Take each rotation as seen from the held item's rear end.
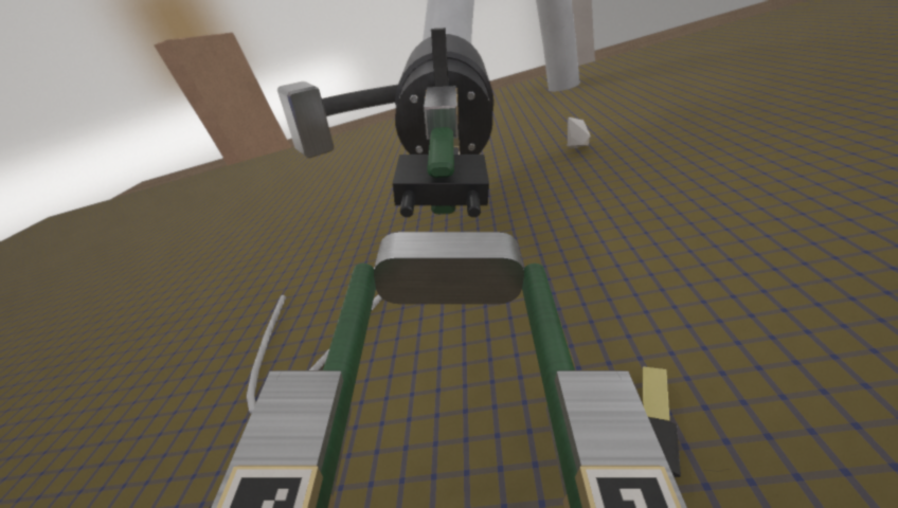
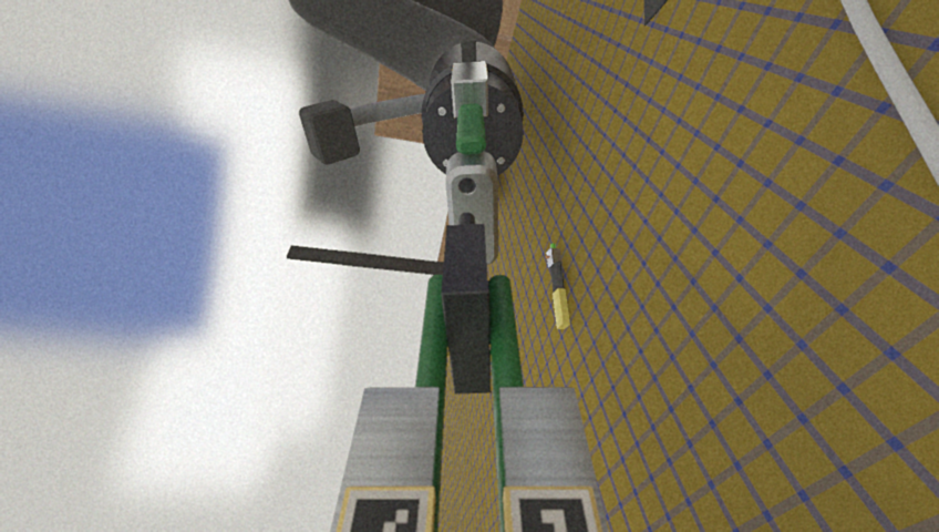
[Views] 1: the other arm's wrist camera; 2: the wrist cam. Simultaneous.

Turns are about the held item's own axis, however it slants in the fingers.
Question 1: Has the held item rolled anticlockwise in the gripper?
Yes
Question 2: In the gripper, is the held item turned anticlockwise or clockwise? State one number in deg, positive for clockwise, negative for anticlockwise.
-3
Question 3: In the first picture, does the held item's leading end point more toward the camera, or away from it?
Toward
